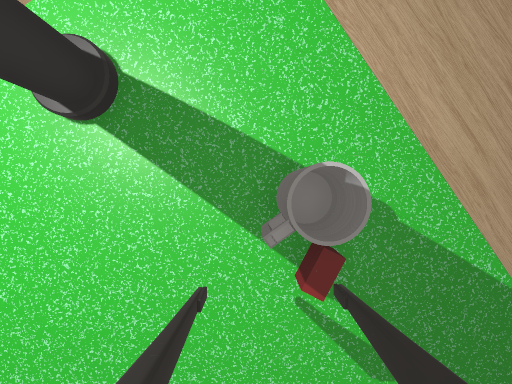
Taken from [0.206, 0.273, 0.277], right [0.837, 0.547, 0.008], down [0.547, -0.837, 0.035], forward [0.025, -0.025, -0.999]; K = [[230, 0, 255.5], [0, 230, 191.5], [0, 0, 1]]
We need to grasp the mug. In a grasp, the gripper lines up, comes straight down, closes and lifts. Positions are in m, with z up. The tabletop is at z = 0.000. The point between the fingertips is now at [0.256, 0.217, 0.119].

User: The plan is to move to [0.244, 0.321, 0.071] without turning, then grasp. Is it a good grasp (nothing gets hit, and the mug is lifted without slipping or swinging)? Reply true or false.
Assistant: false

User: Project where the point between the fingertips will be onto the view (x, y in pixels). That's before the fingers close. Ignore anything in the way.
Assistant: [319, 161]

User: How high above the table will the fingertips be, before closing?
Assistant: 0.071 m

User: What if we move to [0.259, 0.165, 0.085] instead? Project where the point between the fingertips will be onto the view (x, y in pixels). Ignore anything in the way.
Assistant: [237, 324]

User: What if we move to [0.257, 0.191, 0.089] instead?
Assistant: [252, 300]

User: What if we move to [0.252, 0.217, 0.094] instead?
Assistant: [263, 273]

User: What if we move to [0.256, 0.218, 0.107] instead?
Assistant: [270, 282]

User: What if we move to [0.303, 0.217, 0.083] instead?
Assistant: [313, 300]

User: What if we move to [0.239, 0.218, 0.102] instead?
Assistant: [250, 266]

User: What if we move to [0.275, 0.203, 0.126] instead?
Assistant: [282, 328]

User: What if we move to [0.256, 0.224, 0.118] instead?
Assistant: [275, 281]
